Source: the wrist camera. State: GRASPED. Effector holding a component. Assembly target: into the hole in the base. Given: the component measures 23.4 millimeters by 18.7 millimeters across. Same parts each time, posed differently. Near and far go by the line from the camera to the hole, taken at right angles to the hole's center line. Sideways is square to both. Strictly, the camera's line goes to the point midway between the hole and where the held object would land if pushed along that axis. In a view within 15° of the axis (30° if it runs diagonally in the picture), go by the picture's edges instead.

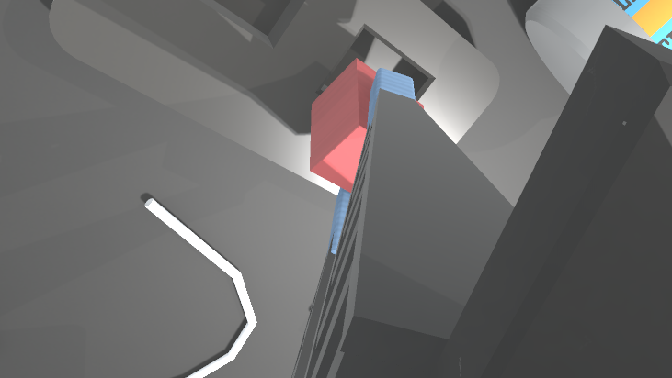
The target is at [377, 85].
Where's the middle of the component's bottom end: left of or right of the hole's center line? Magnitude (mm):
left, 4.5 mm
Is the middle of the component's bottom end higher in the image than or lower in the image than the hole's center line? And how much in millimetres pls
lower, 2.3 mm
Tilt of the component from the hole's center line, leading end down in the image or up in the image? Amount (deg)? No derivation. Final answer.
up, 15 deg
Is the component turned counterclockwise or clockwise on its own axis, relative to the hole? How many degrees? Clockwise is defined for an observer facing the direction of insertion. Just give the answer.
counterclockwise, 1 deg

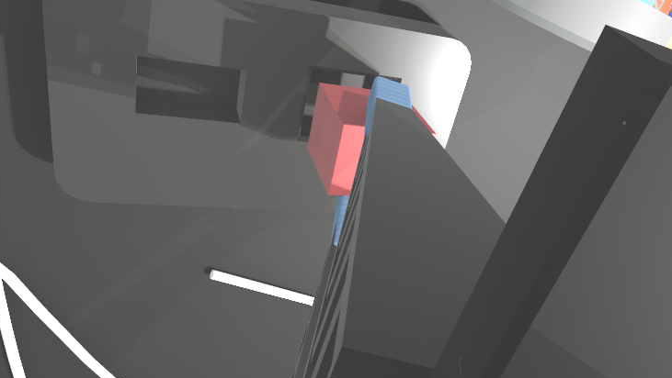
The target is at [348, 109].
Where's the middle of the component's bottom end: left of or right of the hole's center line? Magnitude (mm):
left, 0.2 mm
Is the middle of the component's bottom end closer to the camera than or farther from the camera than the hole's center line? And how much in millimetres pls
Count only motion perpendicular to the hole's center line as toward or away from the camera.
farther, 0.1 mm
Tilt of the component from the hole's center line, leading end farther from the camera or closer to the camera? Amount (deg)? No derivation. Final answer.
0 deg
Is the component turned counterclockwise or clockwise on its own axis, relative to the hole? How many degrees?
0 deg

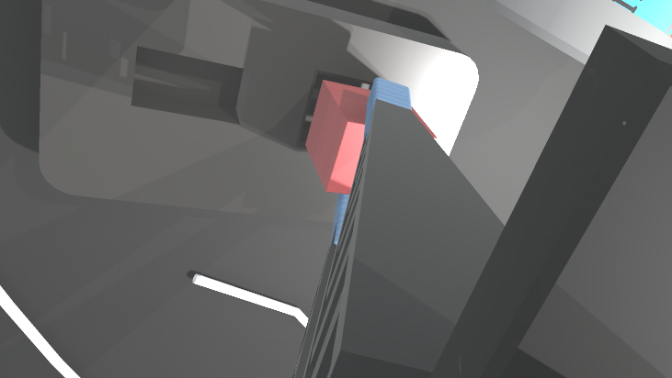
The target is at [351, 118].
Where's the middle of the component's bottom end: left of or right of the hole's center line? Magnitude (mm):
right, 0.3 mm
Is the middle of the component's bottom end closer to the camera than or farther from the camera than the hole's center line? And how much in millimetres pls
farther, 0.3 mm
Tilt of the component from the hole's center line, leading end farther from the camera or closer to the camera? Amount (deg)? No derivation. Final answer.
0 deg
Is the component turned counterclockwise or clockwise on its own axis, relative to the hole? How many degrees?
0 deg

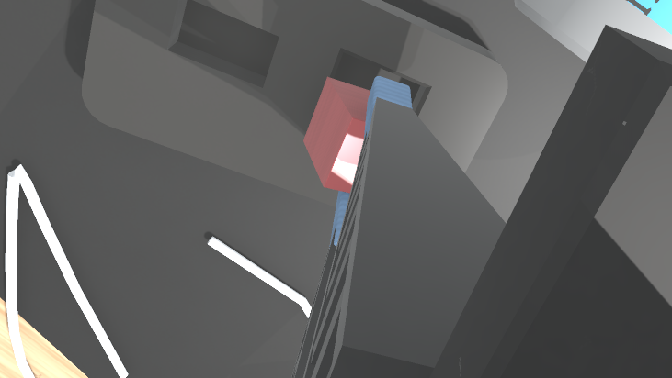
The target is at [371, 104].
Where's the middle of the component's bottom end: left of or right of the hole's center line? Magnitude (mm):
left, 4.6 mm
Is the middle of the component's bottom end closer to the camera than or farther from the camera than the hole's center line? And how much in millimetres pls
farther, 3.1 mm
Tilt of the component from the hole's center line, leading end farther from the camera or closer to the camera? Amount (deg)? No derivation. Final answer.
closer, 5 deg
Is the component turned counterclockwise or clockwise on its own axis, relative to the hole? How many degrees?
0 deg

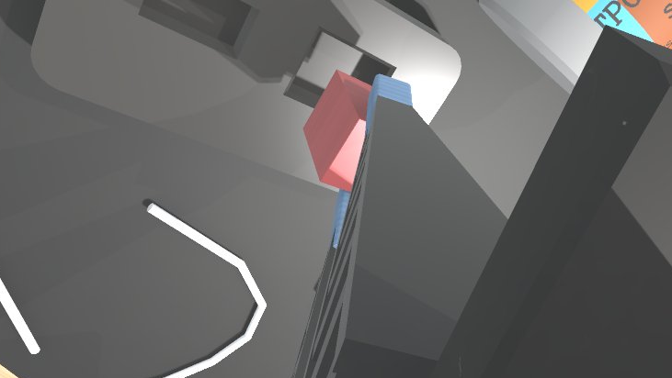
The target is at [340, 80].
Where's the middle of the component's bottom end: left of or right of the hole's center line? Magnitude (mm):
left, 0.9 mm
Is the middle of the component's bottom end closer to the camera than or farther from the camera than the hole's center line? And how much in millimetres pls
farther, 1.8 mm
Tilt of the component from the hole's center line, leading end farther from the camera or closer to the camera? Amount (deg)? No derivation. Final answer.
closer, 2 deg
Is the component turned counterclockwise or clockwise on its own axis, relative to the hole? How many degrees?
counterclockwise, 1 deg

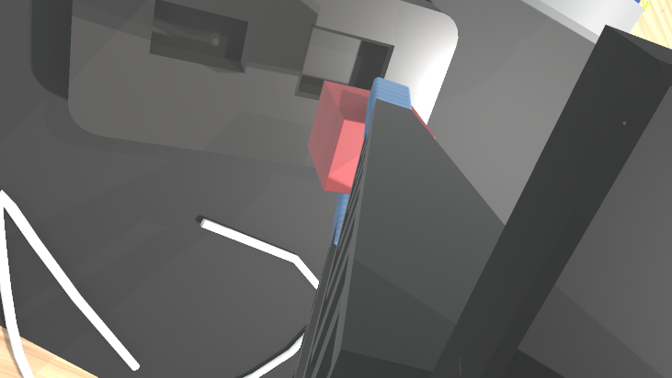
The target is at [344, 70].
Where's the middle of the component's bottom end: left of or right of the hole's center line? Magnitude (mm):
left, 4.0 mm
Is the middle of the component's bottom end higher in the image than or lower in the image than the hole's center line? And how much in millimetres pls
lower, 3.4 mm
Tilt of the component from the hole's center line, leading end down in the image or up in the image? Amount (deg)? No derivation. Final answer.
down, 2 deg
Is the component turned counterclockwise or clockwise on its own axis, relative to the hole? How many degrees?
counterclockwise, 1 deg

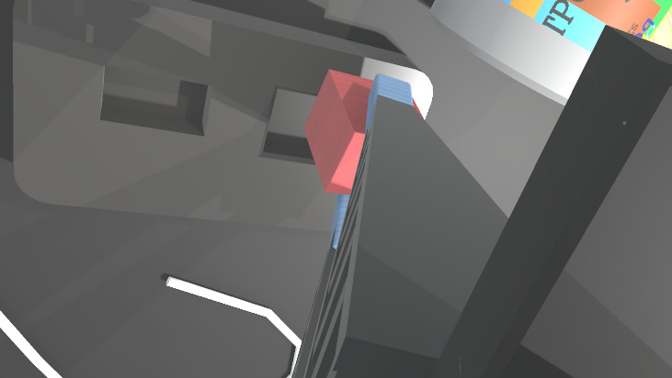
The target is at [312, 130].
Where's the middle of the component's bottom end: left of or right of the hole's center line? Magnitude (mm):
right, 13.6 mm
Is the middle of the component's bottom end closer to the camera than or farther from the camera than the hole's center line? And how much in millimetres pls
closer, 5.9 mm
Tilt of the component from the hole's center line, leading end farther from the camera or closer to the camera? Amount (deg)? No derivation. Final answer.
closer, 12 deg
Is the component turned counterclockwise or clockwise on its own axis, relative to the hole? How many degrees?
clockwise, 3 deg

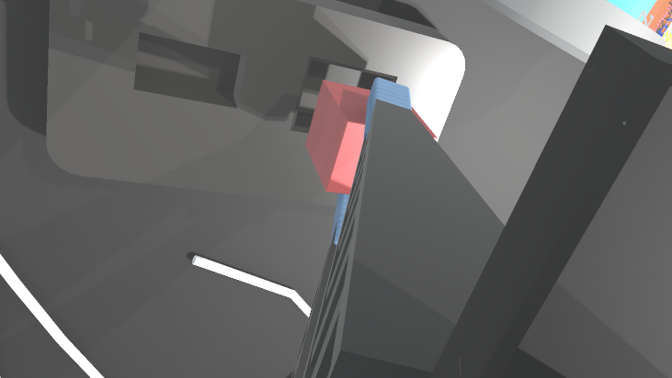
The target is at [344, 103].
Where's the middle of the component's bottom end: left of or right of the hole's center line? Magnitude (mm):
0.0 mm
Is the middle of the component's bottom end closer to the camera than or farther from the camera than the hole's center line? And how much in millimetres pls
0.0 mm
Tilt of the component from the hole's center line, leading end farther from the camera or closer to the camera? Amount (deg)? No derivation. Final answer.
0 deg
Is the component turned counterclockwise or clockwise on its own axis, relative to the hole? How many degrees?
0 deg
